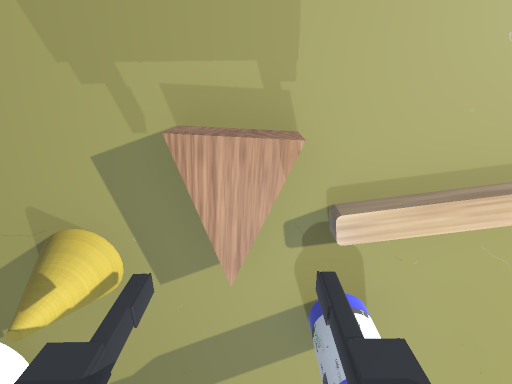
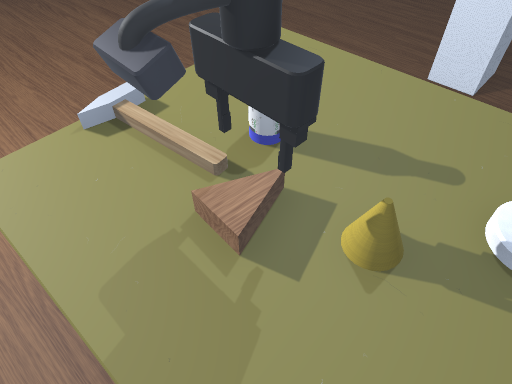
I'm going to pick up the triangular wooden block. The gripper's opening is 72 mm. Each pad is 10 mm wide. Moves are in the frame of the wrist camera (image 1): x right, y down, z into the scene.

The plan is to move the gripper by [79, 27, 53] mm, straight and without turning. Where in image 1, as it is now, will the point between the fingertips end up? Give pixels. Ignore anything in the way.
[366, 297]

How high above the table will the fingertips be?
38 mm

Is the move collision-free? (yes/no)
yes

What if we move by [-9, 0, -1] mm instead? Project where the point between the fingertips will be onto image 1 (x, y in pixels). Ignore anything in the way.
[214, 281]

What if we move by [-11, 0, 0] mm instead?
[209, 281]
